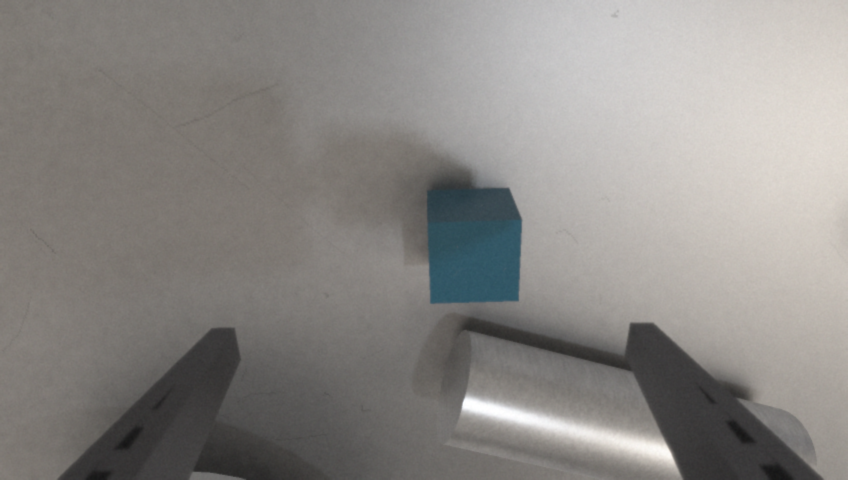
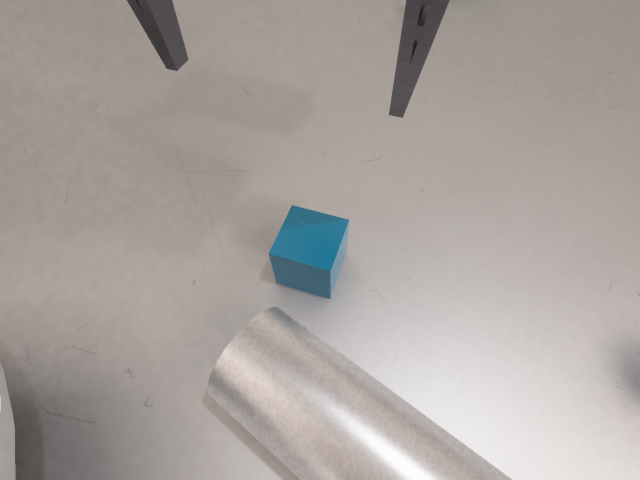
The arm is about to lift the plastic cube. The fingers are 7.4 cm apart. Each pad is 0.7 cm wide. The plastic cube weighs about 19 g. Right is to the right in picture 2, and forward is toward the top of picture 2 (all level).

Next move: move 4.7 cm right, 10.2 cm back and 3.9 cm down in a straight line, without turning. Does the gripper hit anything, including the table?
No.
